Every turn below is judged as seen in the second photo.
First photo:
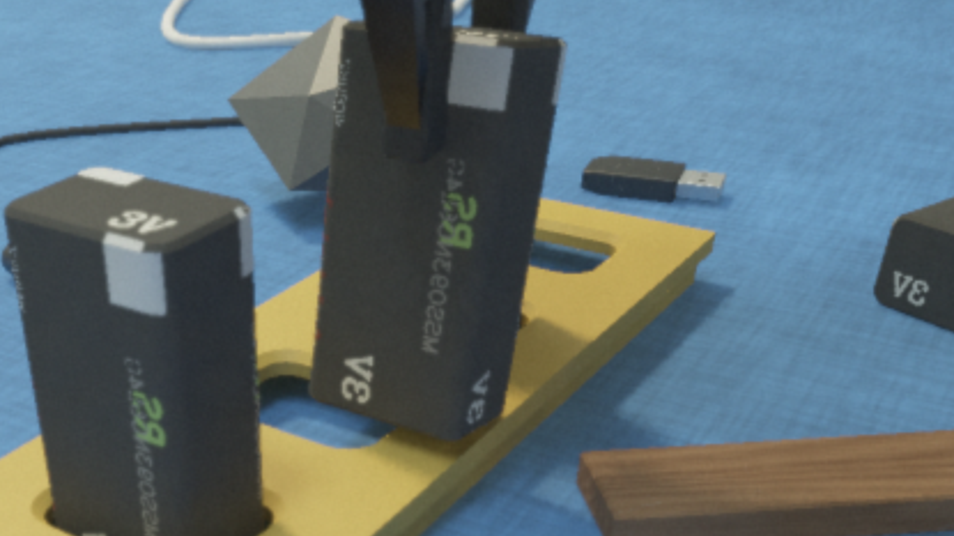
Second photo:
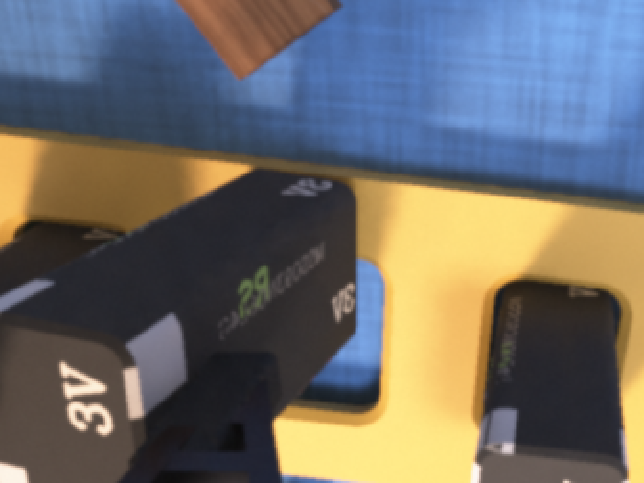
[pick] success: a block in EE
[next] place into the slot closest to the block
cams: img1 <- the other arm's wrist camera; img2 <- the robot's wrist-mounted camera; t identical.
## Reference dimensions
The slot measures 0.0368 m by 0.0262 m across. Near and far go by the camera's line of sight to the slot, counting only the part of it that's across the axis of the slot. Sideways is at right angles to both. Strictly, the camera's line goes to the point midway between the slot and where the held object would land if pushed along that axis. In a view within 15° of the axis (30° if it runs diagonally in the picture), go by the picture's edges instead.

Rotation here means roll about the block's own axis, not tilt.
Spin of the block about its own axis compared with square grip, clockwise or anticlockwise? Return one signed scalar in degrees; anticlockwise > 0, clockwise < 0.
-6
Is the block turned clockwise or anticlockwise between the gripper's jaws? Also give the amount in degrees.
Clockwise, 6°
